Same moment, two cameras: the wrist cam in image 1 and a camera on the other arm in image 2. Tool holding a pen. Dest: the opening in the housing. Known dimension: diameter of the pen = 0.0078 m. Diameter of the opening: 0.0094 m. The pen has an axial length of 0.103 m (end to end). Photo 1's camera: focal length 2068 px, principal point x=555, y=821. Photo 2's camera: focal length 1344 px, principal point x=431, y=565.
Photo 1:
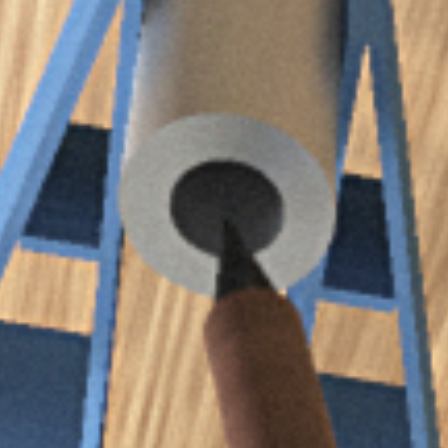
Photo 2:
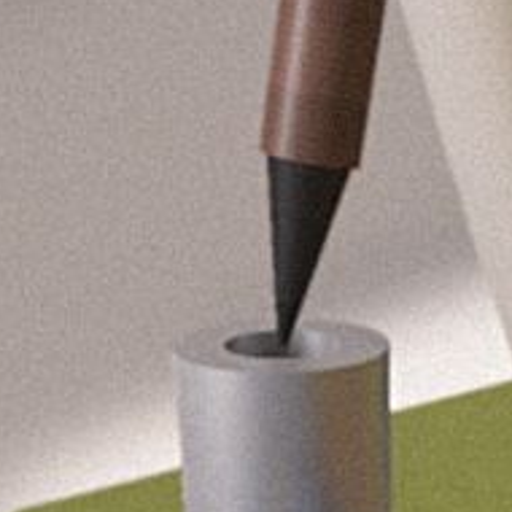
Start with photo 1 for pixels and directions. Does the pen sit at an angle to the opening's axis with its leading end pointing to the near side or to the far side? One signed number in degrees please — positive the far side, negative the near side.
2.6

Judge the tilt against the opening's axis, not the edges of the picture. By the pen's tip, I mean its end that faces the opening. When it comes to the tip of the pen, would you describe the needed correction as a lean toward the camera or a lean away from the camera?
Toward

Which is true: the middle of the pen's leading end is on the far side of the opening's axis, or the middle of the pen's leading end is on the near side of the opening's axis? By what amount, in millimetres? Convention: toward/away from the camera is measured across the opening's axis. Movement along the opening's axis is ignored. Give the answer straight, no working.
Far side, 1.3 mm

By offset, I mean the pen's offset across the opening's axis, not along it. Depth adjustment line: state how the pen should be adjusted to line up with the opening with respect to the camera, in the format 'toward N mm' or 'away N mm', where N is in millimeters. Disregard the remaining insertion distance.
toward 1.3 mm

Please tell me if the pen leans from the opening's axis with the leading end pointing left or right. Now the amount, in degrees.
Left, 10.5°

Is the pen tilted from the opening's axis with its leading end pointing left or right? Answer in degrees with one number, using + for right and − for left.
-10.5

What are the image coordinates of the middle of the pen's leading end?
x=227, y=224

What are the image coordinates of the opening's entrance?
x=227, y=210

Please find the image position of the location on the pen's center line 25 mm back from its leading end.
x=273, y=412

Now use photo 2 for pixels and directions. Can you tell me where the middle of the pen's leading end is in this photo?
x=282, y=345

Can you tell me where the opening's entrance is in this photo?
x=281, y=343

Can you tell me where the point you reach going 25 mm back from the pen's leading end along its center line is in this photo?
x=330, y=16

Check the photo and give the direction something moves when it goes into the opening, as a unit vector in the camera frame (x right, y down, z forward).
[0.00, 0.92, 0.40]

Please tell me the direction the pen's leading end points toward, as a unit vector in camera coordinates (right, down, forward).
[-0.18, 0.92, 0.35]

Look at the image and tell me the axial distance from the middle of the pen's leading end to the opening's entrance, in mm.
0.2 mm

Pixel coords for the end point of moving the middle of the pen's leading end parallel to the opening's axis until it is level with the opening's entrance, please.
x=282, y=347

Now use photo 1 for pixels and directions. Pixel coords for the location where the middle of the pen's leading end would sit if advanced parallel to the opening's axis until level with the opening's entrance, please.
x=227, y=223

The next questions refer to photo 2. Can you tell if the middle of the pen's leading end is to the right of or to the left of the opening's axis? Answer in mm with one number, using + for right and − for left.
0.0
